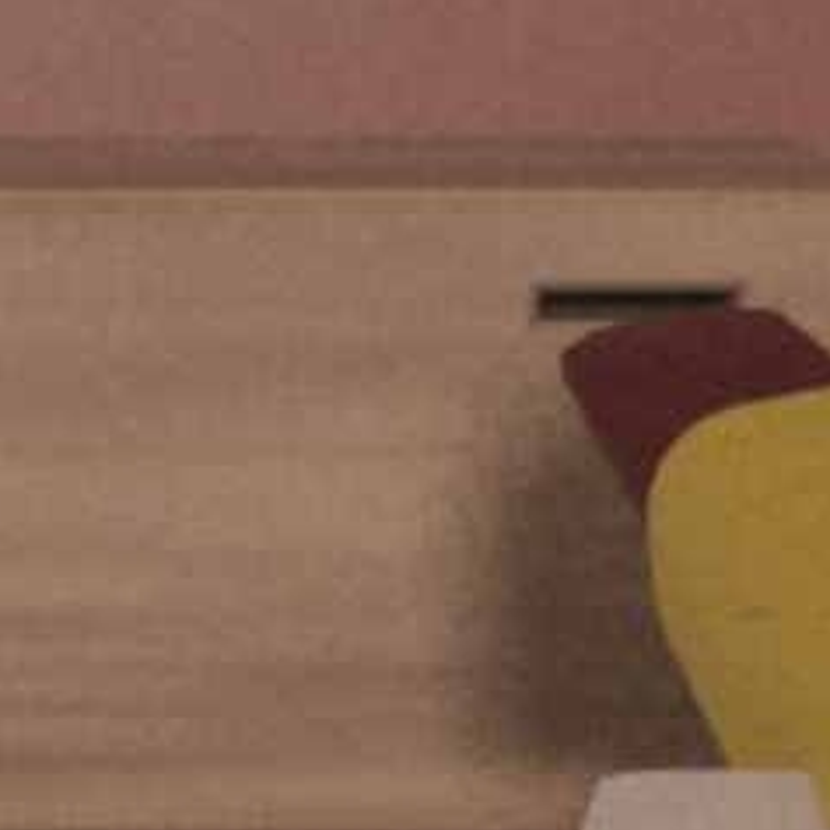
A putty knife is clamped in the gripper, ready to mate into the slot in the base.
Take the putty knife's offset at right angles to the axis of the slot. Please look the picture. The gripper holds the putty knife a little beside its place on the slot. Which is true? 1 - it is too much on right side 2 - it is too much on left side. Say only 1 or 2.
2
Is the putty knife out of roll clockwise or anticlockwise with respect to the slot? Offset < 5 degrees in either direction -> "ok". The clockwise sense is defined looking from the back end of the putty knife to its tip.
anticlockwise
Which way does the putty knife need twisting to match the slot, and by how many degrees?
Clockwise, 12°
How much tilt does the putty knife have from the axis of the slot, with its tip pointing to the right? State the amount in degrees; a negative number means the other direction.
1
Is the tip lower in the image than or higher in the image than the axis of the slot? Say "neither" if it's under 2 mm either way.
neither
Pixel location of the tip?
(651, 323)
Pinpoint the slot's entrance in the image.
(639, 308)
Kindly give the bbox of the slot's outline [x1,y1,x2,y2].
[538, 292, 741, 324]
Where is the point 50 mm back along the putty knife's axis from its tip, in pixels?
(805, 504)
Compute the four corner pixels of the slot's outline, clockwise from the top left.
(540, 292), (741, 292), (737, 324), (538, 324)
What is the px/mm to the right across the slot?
12.8
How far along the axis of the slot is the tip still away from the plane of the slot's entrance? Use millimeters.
Unclear when looking along the axis: probably 5 to 22 mm. A side view would settle it.
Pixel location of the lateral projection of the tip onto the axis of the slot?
(669, 339)
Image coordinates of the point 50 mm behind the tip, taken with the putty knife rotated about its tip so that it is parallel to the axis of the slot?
(819, 503)
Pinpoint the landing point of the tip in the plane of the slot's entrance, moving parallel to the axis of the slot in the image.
(622, 292)
